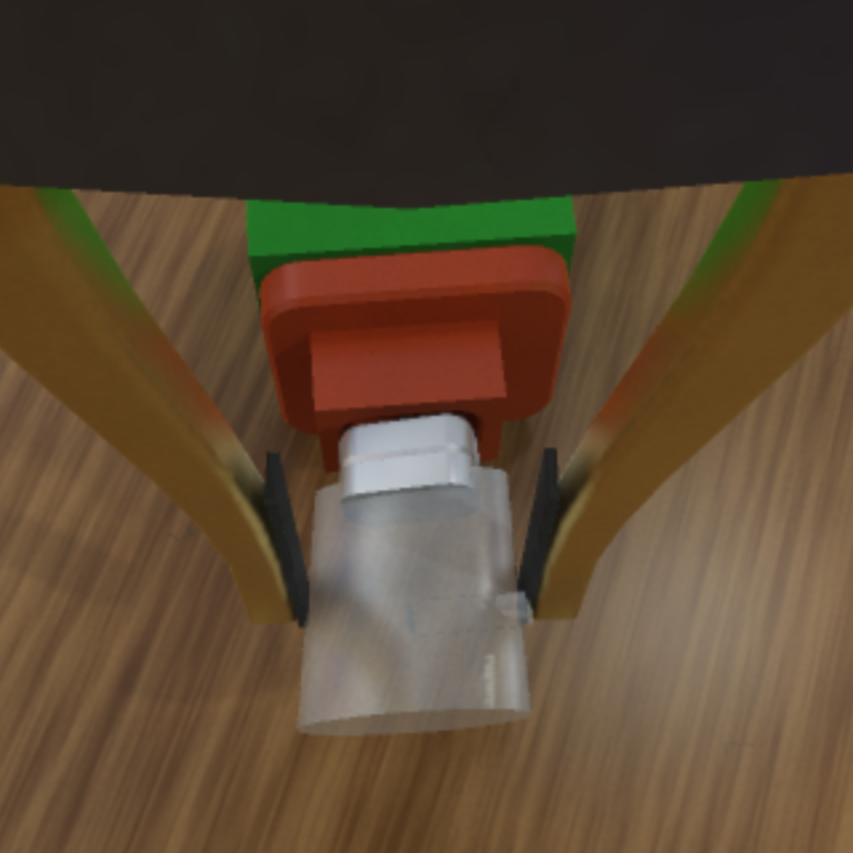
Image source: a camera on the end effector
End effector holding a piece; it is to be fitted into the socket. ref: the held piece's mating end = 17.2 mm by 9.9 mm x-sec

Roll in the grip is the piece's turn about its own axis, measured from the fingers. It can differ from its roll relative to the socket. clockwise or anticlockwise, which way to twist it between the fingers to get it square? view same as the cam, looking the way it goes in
clockwise
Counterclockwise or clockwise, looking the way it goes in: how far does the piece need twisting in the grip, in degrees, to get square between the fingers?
clockwise, 13 degrees
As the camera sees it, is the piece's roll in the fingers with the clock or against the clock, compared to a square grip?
against the clock
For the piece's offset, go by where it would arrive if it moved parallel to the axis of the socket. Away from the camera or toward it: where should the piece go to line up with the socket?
Away from it
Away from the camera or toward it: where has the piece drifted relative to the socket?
Toward it
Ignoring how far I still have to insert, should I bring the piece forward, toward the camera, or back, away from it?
I should bring it back.
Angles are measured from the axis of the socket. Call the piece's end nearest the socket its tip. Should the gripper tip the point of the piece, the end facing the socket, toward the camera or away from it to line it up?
Toward the camera
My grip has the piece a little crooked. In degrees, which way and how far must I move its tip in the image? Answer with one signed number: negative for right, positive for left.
4°
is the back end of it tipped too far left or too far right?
left
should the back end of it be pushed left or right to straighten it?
right
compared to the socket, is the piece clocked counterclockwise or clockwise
counterclockwise
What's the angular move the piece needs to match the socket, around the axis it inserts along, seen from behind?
12 degrees clockwise
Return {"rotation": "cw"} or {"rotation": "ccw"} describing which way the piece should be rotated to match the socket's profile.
{"rotation": "cw"}
